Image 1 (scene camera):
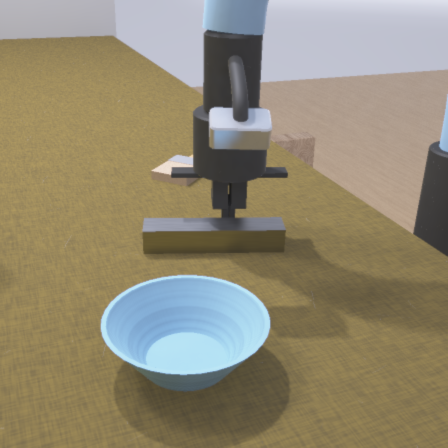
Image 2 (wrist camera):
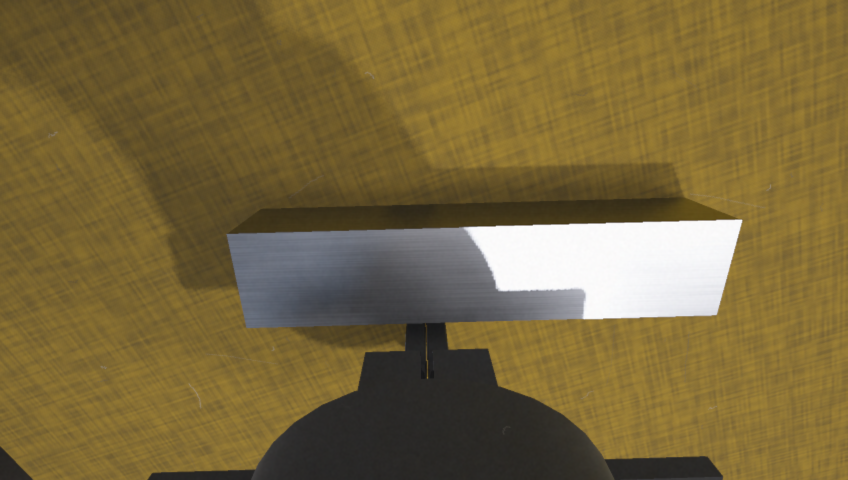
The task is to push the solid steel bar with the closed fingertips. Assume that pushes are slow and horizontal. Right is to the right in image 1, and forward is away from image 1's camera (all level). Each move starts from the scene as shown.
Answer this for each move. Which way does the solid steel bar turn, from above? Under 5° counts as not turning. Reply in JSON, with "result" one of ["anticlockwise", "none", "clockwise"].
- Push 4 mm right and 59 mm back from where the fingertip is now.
{"result": "clockwise"}
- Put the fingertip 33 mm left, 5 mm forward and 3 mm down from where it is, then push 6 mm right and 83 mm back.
{"result": "anticlockwise"}
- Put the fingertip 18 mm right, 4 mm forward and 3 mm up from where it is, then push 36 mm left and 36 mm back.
{"result": "none"}
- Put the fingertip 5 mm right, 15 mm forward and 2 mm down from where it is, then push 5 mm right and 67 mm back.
{"result": "clockwise"}
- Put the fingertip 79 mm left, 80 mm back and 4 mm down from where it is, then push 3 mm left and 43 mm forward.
{"result": "clockwise"}
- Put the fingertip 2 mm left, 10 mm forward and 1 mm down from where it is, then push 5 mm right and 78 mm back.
{"result": "clockwise"}
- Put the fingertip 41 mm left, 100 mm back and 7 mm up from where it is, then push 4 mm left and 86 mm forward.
{"result": "clockwise"}
